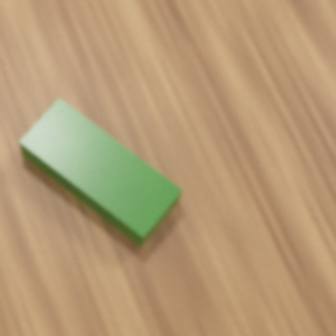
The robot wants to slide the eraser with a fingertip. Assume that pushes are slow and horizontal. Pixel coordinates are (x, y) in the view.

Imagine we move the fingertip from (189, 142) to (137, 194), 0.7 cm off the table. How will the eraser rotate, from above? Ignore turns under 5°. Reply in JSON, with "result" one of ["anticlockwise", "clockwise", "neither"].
{"result": "clockwise"}
